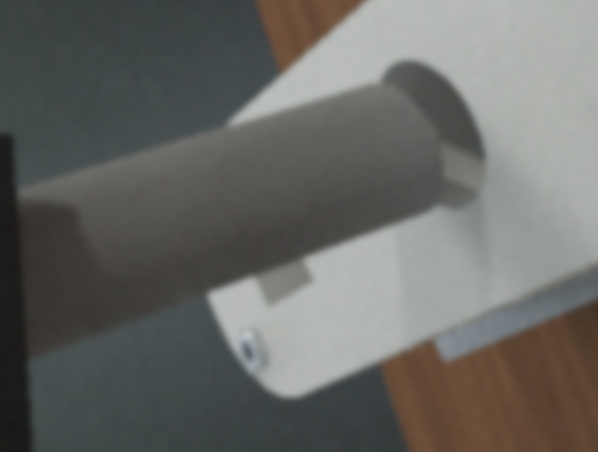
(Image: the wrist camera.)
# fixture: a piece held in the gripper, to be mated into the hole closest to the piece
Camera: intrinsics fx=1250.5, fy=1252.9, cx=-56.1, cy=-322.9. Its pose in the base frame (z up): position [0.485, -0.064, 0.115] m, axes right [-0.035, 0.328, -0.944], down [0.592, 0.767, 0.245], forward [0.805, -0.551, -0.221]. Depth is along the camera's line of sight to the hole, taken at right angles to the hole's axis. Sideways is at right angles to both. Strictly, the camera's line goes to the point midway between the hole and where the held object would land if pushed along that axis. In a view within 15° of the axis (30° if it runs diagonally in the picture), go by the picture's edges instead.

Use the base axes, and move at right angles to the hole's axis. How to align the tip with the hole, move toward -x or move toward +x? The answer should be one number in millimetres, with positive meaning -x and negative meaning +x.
-0.1

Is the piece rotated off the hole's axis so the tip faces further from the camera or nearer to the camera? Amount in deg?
1° further

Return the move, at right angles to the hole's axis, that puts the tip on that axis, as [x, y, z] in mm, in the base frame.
[0.1, -0.2, 0.0]

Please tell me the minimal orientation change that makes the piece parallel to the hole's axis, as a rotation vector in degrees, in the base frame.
[0, 1, 0]

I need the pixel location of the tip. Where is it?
(400, 145)

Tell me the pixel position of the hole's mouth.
(428, 133)

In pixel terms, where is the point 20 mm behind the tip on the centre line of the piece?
(205, 211)

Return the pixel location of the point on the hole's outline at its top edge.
(396, 61)

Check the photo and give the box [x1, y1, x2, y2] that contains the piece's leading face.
[359, 87, 443, 205]

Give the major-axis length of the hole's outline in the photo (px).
161

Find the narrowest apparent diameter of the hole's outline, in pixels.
93

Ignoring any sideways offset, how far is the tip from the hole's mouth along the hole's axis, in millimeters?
3.4 mm

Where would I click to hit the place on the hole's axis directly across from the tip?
(397, 143)
